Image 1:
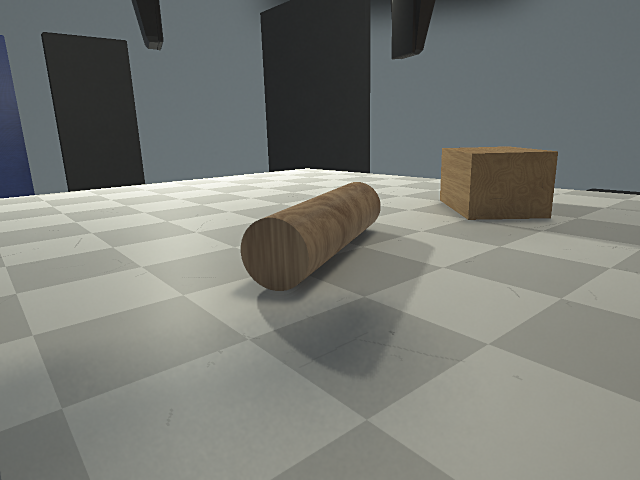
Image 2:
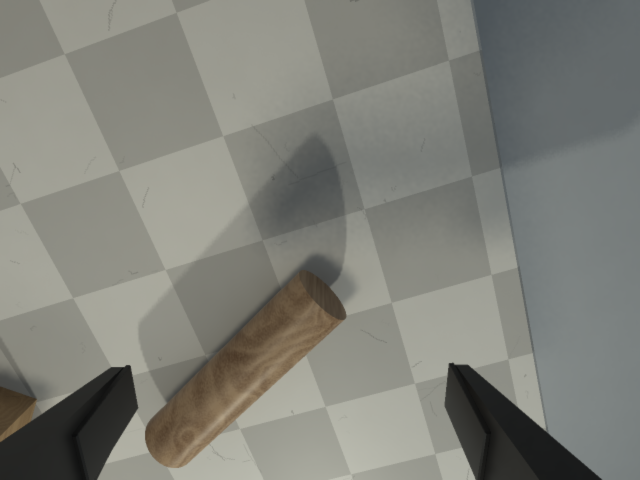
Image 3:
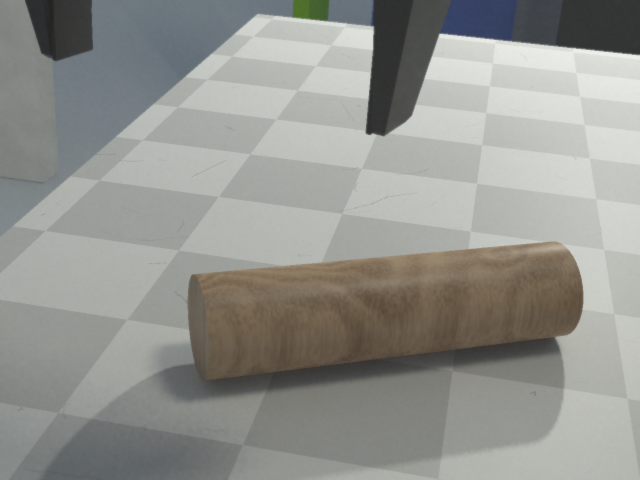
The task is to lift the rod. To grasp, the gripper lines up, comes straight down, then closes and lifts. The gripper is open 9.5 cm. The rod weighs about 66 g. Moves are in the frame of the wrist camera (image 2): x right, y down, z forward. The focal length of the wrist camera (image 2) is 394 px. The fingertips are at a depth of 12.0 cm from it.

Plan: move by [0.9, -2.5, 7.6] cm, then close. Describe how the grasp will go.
A finger catches its edge, and pushes it aside.

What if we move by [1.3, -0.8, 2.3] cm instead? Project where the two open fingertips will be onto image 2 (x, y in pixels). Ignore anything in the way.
[199, 341] and [460, 339]
